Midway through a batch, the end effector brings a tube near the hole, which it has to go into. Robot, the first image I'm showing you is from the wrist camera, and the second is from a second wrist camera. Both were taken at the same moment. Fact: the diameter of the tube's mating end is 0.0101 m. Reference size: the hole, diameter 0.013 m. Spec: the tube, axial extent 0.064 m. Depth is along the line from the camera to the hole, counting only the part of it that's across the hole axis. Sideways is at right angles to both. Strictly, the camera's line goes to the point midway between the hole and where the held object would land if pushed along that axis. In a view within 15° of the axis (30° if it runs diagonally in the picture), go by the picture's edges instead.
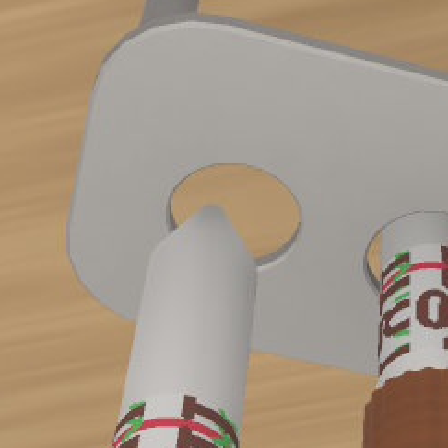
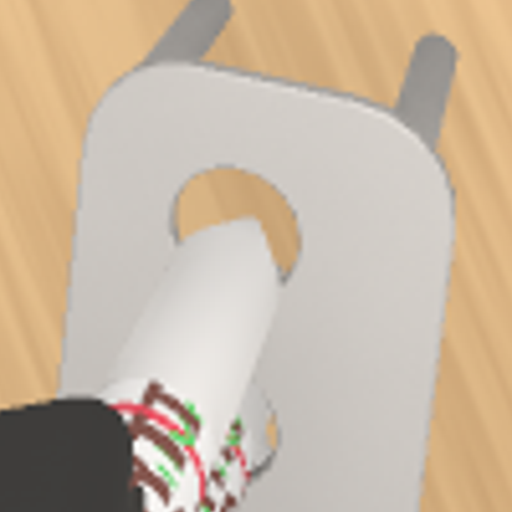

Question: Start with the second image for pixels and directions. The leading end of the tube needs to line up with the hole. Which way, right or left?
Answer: left

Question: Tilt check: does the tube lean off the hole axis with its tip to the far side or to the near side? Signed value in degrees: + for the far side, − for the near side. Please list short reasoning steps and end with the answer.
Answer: Tip at (249,229)
30 mm back along its center line: (154,434)
If it were straight, that would be at (154,434)
The difference has a component of 0.0 px to the far side
At about 11.78 px/mm, that's 0.0 / 11.78 = 0.0 mm
Its back end leans asin(0.0 / 30) = 0° that way
Final answer: 0

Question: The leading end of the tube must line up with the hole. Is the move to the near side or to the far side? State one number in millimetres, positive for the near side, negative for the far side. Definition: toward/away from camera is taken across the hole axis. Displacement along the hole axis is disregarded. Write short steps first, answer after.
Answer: The second image: tip at (249,229), hole at (233,234)
The first image: tip at (211,214), hole at (234,219)
Let g be the gap along the axis, d the offset away from the second image's camera, and s the offset to the right in the second image
s ≈ 1.2 mm
In the second image it looks -1.1 mm out along the axis: 0.53 g + 0.85 d - 0.01 s = -1.1
In the first image it looks -2.2 mm across the axis (right is positive): 0.92 d + 0.4 s = -2.2
Solving: g = 2.6 mm, d = -2.9 mm
Final answer: -2.9
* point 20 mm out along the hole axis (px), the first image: (216,351)
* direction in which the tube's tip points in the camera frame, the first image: [-0.01, -0.68, 0.74]
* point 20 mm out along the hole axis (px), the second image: (174,355)
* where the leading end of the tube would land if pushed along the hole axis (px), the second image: (256,215)
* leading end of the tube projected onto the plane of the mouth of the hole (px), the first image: (214,198)

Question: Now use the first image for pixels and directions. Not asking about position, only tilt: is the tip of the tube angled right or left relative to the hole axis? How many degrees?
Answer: 0 degrees
